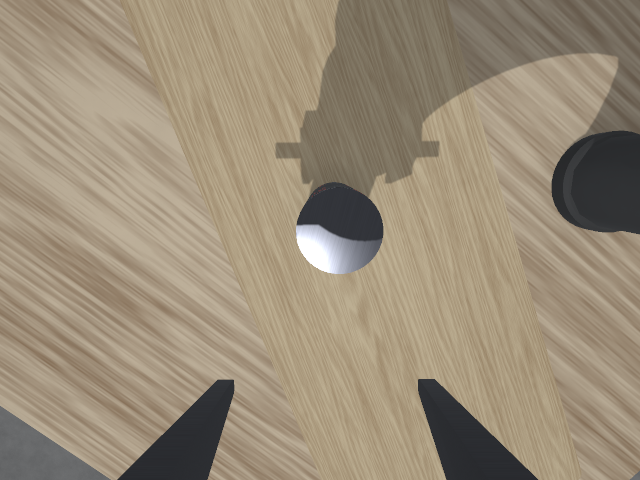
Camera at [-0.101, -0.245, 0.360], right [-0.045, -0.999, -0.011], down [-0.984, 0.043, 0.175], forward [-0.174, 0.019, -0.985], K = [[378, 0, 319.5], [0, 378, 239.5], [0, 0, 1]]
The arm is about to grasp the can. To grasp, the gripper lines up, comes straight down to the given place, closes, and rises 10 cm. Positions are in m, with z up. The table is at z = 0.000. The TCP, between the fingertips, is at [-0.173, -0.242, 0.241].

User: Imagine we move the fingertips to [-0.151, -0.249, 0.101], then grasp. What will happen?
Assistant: It's held firmly, and lifts cleanly.

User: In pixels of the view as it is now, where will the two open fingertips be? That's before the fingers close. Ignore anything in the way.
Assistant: [288, 244] and [378, 244]

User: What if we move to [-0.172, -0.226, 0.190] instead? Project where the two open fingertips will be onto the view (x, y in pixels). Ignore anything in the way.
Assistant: [225, 325] and [357, 324]

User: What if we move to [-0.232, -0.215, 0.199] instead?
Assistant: [208, 452] and [339, 452]

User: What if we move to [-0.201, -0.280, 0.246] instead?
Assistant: [347, 465] and [532, 465]

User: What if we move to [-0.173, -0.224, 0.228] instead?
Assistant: [193, 367] and [360, 366]
